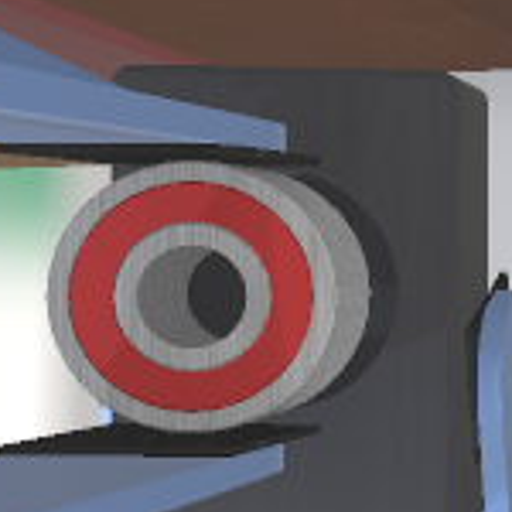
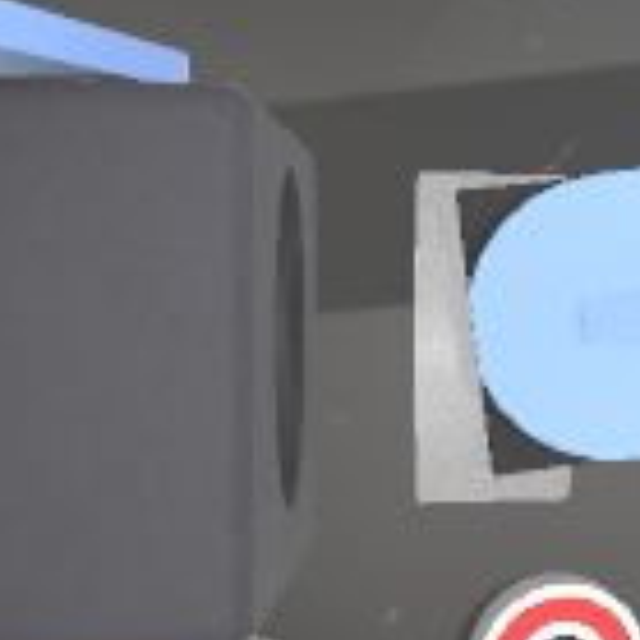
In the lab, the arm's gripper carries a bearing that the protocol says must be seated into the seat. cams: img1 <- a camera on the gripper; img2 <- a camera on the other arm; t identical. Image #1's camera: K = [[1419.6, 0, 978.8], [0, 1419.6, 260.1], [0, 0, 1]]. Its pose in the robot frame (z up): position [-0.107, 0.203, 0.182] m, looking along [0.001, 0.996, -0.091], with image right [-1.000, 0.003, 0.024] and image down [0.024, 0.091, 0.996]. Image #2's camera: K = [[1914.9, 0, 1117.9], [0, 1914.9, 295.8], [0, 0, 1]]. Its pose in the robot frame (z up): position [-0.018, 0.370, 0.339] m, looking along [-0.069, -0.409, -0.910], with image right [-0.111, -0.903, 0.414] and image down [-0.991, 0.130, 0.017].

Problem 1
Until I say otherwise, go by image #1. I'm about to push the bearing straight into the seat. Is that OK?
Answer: Yes. It's lined up and straight, so slide it straight in.
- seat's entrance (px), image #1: (270, 290)
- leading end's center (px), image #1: (237, 293)
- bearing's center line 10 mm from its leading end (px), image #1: (199, 296)
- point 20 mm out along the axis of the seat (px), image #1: (198, 296)
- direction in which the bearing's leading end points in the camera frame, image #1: [-0.13, -0.01, 0.99]
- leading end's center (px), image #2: (419, 337)
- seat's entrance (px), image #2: (290, 338)
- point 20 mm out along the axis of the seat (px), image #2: (546, 336)
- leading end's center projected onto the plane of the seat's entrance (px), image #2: (290, 338)
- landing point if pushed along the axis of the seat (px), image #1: (270, 290)
